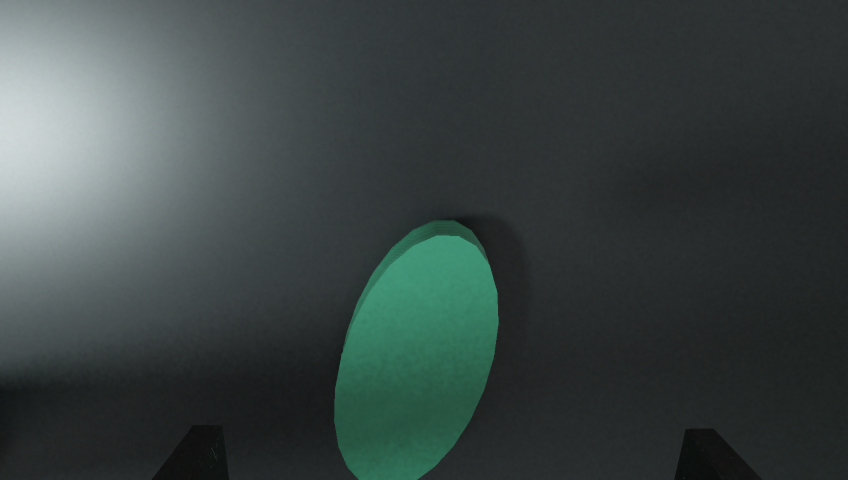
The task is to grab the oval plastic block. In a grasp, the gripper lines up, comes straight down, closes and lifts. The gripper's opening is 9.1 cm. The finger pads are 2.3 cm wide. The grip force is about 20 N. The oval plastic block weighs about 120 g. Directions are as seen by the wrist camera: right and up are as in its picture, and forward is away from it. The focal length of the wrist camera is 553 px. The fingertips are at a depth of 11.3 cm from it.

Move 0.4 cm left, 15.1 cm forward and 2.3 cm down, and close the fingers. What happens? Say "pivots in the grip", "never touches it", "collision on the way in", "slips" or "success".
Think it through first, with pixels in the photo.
Open fingertips: (331, 386) and (522, 388)
Their height above the table: 0.6 cm
Way in: clear.
The fingers overlap it by 1.4 cm from their tips.
Width at the pads: 6.5 cm
Once gripped, the pads press on it about 5° from head-on.
Weight: about 120 g
Center of mass: (413, 361), 1.8 cm horizontally from the middle of where it's gripped
The pads can hold that.
Answer: success

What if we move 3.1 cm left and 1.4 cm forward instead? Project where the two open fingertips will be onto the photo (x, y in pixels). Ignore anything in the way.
(112, 445) and (513, 448)

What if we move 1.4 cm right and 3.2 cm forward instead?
(326, 419) and (673, 422)

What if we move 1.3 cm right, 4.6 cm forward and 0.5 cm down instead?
(330, 420) and (646, 423)

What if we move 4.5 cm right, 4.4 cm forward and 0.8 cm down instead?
(444, 434) and (761, 436)
